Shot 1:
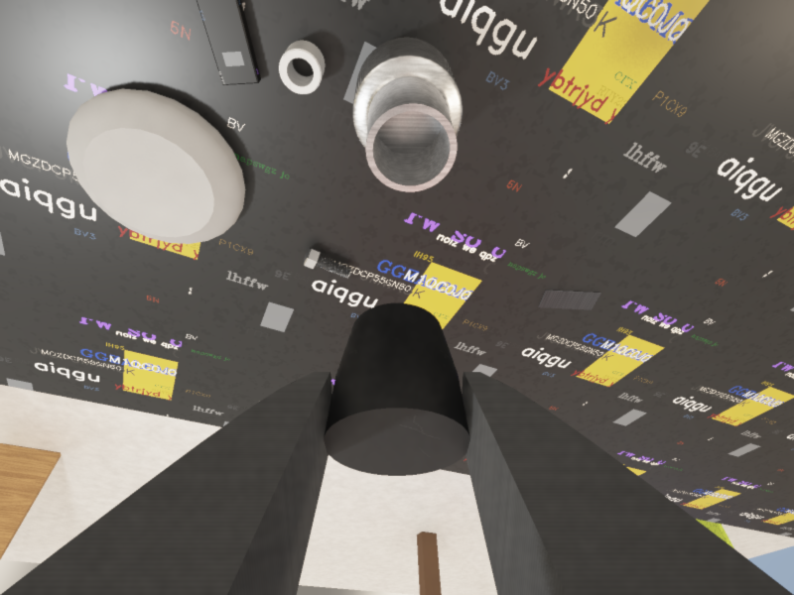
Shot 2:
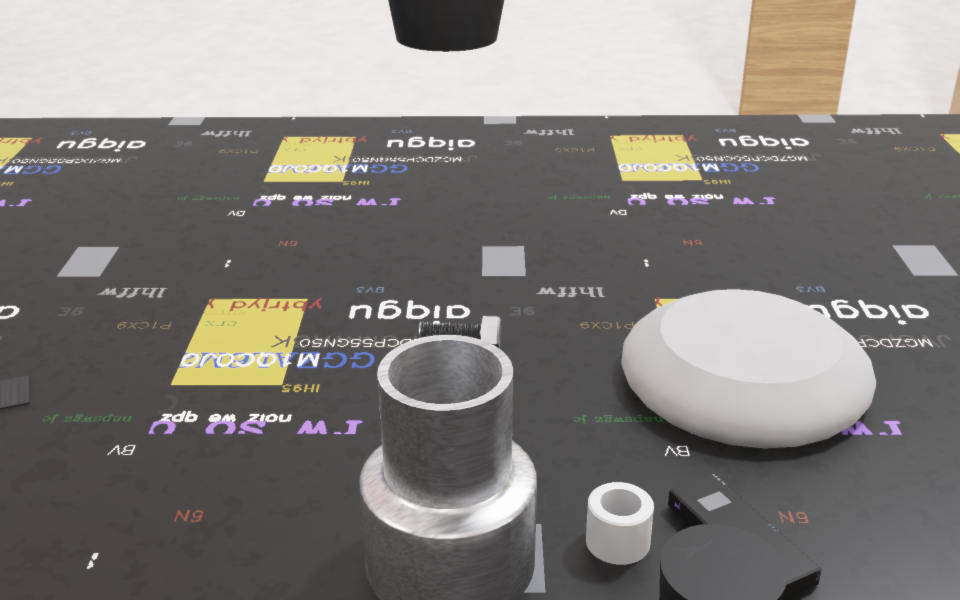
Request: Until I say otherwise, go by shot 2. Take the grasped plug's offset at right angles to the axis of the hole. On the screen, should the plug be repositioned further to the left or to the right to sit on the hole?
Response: It should be repositioned further to the left.
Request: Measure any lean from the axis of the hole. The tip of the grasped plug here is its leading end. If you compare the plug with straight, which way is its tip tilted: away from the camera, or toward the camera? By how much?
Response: Toward the camera, 2 degrees
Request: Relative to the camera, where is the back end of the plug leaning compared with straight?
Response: Away from the camera
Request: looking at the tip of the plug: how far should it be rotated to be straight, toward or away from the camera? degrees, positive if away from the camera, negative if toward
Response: +2°
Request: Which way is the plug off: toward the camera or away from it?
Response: Away from the camera, 15 mm.
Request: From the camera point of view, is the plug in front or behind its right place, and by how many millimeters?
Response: Behind, 15 mm
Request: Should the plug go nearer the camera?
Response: Yes
